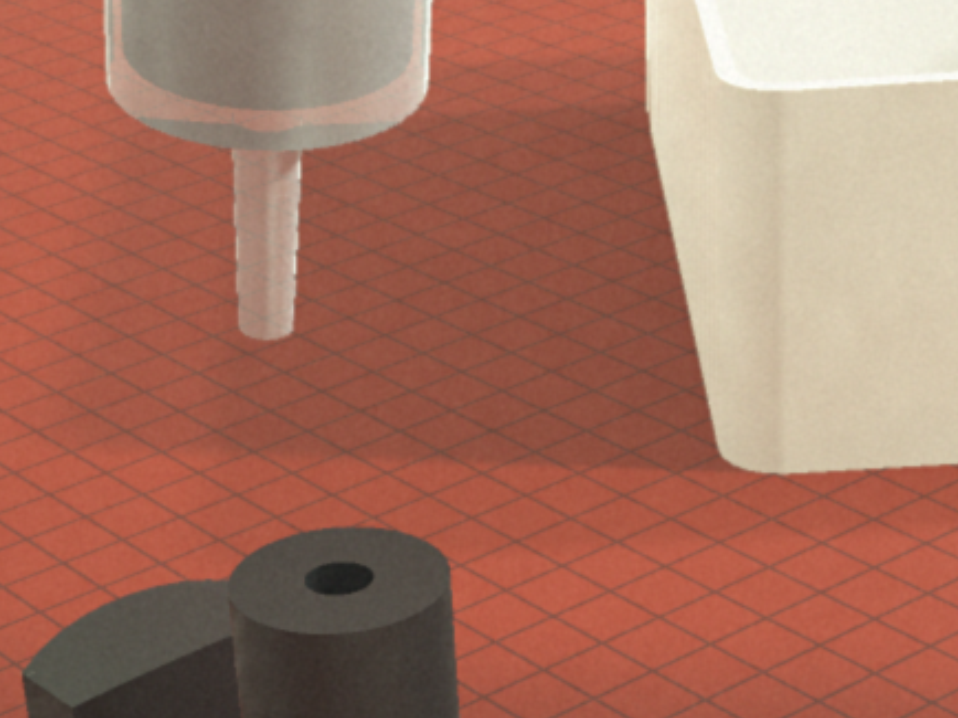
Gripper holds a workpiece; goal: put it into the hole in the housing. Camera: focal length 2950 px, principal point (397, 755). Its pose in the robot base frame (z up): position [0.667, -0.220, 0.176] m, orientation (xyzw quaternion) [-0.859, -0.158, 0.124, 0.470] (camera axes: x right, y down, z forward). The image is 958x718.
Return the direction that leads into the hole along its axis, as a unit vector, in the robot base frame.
[0.00, 0.00, -1.00]
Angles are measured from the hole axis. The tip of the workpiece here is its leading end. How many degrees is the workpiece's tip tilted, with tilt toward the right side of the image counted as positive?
-5°
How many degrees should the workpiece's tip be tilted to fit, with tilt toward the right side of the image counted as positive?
5°
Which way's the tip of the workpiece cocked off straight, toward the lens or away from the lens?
Away
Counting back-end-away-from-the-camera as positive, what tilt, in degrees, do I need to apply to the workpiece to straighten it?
7 degrees
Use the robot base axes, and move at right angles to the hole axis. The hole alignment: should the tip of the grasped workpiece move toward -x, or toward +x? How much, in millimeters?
+x, 0.5 mm
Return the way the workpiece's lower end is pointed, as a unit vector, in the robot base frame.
[-0.13, 0.06, -0.99]
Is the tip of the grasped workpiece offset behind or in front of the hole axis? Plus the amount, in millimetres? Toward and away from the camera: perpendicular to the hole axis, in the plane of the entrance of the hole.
in front, 6.8 mm
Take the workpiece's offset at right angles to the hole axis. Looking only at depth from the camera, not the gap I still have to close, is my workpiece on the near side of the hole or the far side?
It's on the near side.
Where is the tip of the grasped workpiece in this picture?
(265, 326)
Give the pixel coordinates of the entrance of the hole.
(339, 578)
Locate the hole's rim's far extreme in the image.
(337, 562)
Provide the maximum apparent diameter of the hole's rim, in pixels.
70 px
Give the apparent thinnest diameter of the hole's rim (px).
33 px
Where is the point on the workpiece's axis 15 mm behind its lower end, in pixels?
(267, 147)
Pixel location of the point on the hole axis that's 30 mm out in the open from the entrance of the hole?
(310, 240)
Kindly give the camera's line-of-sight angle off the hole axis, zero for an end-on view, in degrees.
62 degrees
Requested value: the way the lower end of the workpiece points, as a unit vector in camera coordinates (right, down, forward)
[-0.03, 0.79, 0.62]
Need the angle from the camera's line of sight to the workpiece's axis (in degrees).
60 degrees
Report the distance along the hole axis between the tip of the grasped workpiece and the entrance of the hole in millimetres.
26.1 mm
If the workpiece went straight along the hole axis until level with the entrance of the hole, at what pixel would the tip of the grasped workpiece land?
(294, 622)
